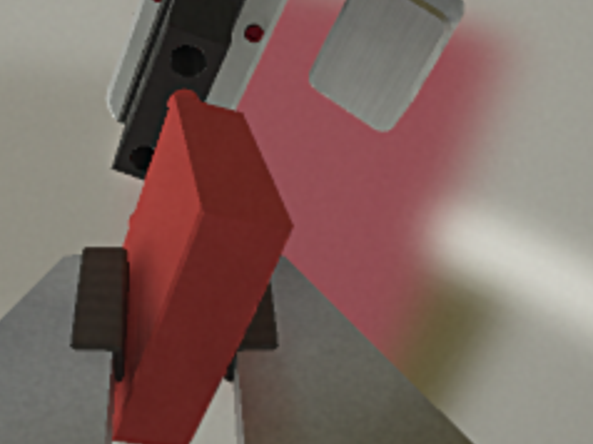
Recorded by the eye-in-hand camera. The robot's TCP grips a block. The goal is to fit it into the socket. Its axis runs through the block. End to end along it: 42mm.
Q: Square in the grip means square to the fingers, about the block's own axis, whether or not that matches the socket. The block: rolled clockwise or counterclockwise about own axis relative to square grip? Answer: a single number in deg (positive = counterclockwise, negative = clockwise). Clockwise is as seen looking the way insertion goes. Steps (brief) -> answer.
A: Across its tip, its midline runs from [148, 159] to [176, 166]
Square in the fingers, that would run from [148, 163] to [177, 162]
So it's rolled about 18° clockwise
Final answer: -18

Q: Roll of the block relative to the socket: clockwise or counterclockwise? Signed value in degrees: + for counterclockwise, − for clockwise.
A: 1

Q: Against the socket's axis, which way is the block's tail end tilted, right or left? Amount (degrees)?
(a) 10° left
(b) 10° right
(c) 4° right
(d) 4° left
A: b

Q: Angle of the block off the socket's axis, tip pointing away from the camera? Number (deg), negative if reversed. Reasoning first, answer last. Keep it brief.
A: Tip at [162, 162]
30 mm back along its center line: [181, 280]
If it were straight, that would be at [127, 317]
The difference has a component of 39.7 px toward the camera
At about 5.39 px/mm, that's 39.7 / 5.39 = 7.4 mm
Its tail end leans asin(7.4 / 30) = 14° that way, so its tip points away from the camera
Final answer: 14

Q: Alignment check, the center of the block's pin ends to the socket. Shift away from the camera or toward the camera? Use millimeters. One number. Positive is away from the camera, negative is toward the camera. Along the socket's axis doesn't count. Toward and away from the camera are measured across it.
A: -3.1

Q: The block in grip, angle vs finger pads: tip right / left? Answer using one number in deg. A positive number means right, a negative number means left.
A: -5

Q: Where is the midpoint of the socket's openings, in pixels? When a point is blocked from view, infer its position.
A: [166, 113]

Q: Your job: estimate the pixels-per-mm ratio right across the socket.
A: 6.4

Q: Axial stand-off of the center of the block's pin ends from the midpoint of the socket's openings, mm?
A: 8.4 mm

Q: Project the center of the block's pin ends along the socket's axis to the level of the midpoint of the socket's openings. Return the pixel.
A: [170, 130]
